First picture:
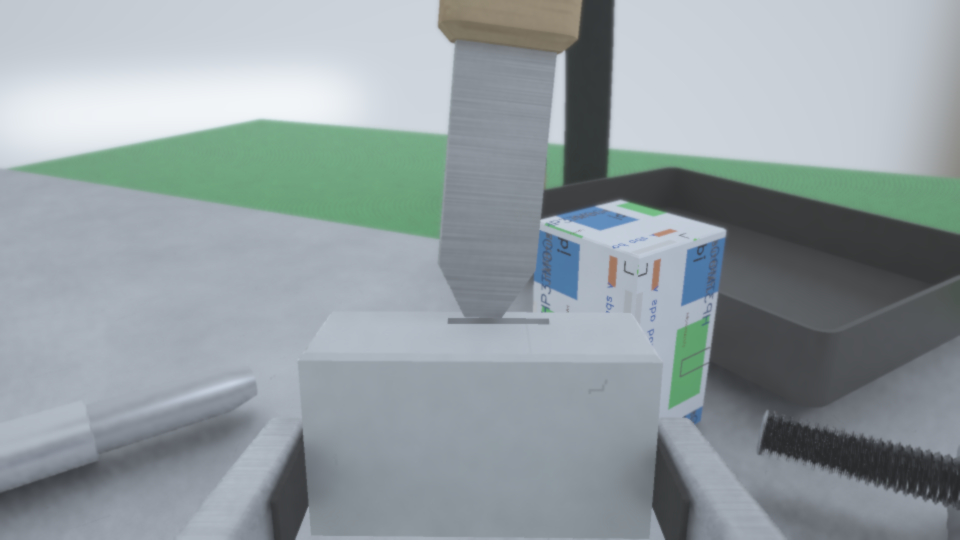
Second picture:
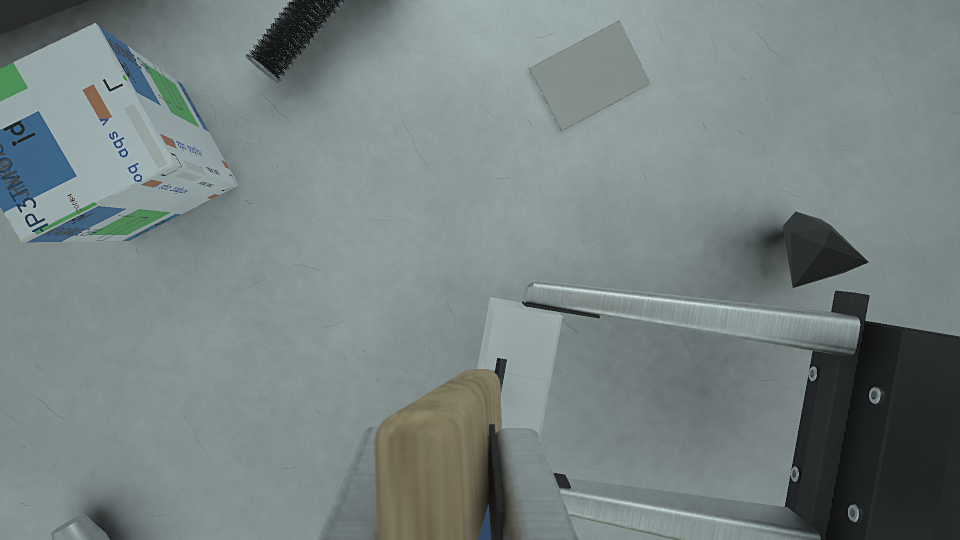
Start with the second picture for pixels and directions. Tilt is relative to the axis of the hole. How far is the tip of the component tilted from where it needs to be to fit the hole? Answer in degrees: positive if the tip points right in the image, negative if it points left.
+6°
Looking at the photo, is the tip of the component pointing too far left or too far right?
It's pointing too far right.
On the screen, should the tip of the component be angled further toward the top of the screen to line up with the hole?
Yes
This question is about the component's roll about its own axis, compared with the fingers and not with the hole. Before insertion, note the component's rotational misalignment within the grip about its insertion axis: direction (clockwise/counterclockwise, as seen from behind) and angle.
Counterclockwise, 4°
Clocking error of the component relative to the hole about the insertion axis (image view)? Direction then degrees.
CCW 13 deg
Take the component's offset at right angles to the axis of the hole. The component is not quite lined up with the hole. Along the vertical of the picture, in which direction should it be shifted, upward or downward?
Upward
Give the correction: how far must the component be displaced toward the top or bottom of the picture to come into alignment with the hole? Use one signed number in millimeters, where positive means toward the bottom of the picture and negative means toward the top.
-2 mm
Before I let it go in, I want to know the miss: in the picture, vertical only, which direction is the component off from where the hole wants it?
Down
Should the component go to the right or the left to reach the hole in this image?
The right
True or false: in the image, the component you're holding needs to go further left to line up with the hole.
False
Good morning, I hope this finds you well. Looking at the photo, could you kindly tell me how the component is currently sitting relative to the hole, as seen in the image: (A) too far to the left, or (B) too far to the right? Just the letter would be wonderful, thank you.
A
